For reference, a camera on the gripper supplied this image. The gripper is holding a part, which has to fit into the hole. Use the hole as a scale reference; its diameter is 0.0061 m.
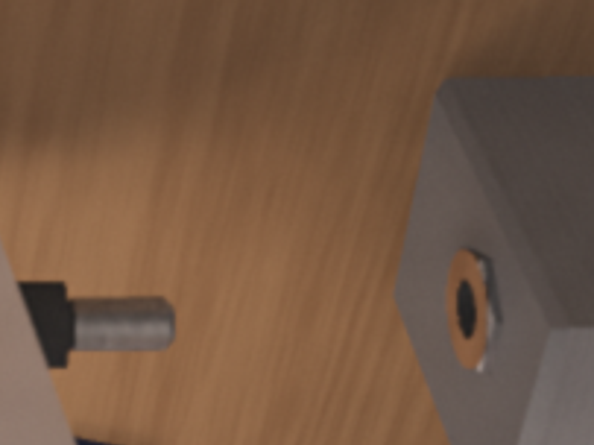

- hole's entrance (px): (466, 309)
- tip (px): (172, 323)
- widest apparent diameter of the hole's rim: 60 px
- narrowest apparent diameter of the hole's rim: 20 px
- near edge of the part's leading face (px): (175, 323)
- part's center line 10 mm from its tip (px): (74, 324)
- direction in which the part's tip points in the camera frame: [1.00, -0.01, 0.01]
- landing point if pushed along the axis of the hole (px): (467, 319)

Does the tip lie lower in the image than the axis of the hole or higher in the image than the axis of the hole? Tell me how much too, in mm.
lower, 1.0 mm

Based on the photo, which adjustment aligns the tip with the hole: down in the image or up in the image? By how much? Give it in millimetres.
up, 1.0 mm
